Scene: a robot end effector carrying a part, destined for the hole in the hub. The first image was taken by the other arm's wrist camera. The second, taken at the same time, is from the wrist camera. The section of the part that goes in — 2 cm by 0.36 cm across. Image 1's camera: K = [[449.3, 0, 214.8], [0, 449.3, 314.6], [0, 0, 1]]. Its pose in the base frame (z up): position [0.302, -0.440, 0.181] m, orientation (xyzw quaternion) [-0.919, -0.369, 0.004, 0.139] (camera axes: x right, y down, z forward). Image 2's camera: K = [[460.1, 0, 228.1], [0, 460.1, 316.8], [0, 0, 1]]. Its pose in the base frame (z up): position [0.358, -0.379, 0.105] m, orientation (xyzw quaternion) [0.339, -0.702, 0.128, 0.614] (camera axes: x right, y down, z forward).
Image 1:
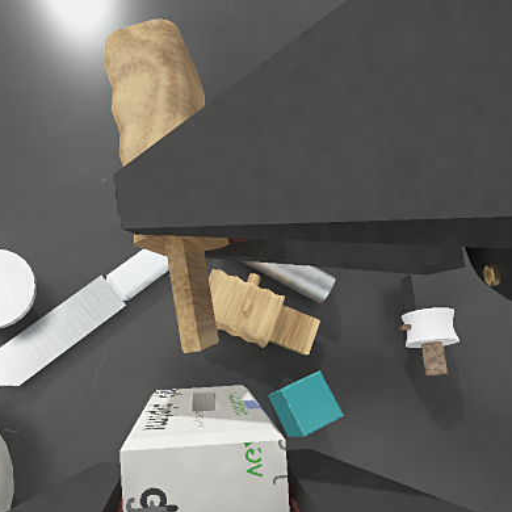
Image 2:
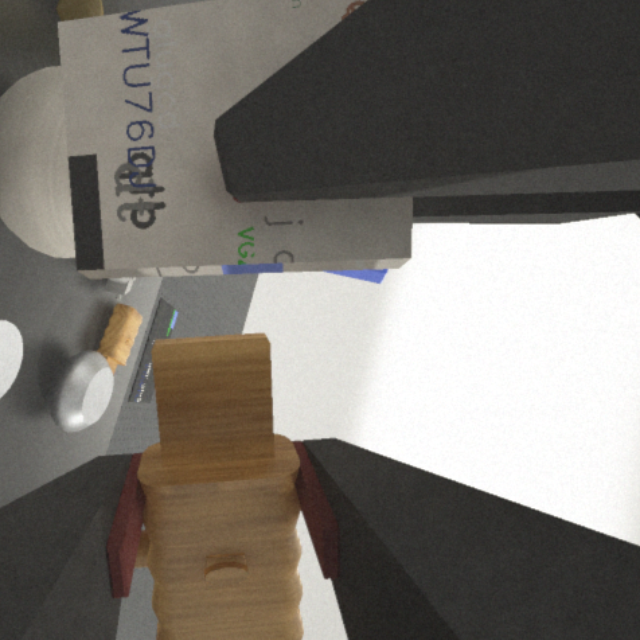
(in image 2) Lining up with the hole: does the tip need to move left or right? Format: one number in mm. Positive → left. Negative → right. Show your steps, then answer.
Tip at x=210, y=338, hole at x=218, y=273
Gap along the axis ≈ 11.0 mm
Pushed straight in, it lands at x=207, y=273
Its miss has a component of 10.5 px left
Scale that way ≈ 5.96 px/mm
Offset = 10.5 / 5.96 = 1.8 mm
So: -1.8
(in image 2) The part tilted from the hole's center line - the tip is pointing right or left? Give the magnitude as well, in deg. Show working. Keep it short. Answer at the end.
Tip at x=210, y=338
50 mm back along its center line: x=227, y=586
If it were straight, that would be at x=222, y=607
The difference has a component of 5.7 px right
At about 5.3 px/mm, that's 5.7 / 5.3 = 1.1 mm
Its back end leans asin(1.1 / 50) = 1° that way, so its tip points left
So: 1 degree left
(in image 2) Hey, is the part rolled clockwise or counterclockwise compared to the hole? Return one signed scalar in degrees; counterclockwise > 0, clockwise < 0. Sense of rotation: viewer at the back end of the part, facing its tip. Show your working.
Across its tip, its midline runs from x=154, y=342 to x=266, y=334
Matched to the hole, that would run from x=157, y=339 to x=266, y=338
So it's rolled about 13° clockwise
So: -13
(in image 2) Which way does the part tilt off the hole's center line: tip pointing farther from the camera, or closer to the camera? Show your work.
Tip at x=210, y=338
50 mm back along its center line: x=227, y=586
If it were straight, that would be at x=222, y=607
The difference has a component of 19.6 px farther from the camera
At about 3.8 px/mm, that's 19.6 / 3.8 = 5.2 mm
Its back end leans asin(5.2 / 50) = 6° that way, so its tip points closer to the camera
So: Closer
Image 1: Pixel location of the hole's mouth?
x=204, y=400
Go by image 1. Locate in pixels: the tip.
x=202, y=347
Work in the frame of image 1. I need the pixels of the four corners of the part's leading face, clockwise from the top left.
x=183, y=353, x=204, y=344, x=218, y=342, x=200, y=350
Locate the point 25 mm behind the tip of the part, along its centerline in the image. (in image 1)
x=183, y=231
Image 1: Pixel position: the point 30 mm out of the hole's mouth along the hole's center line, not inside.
x=196, y=257
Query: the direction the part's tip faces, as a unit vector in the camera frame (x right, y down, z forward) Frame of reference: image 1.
[0.16, 0.99, 0.00]
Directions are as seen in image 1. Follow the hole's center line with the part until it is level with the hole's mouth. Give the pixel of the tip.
x=205, y=399
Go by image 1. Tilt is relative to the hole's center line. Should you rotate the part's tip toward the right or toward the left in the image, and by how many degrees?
Toward the left, 6°
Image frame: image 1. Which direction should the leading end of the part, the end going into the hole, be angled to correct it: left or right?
left
